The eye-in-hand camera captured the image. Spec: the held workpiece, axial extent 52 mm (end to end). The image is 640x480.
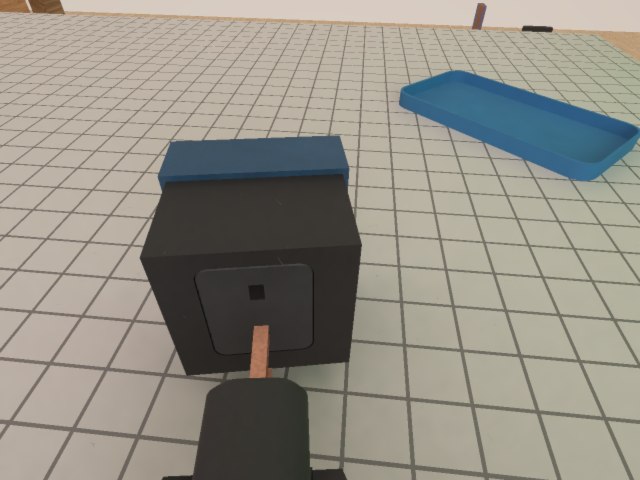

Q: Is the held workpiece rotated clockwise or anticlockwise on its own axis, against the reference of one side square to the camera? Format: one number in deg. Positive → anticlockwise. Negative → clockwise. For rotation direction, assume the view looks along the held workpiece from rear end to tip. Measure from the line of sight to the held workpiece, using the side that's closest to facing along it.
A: 5

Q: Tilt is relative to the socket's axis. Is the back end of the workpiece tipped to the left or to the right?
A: left

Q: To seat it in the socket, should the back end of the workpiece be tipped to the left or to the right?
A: right

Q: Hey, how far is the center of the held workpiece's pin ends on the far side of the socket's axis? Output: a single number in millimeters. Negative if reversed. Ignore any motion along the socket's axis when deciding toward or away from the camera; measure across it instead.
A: -0.9

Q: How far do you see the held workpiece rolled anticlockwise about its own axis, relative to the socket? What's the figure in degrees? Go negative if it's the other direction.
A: -1
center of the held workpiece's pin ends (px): (264, 352)
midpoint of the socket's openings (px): (259, 314)
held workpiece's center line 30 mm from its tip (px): (257, 458)
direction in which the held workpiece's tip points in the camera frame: [-0.05, -0.66, 0.75]
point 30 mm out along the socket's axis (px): (258, 400)
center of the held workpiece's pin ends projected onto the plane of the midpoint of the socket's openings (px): (264, 312)
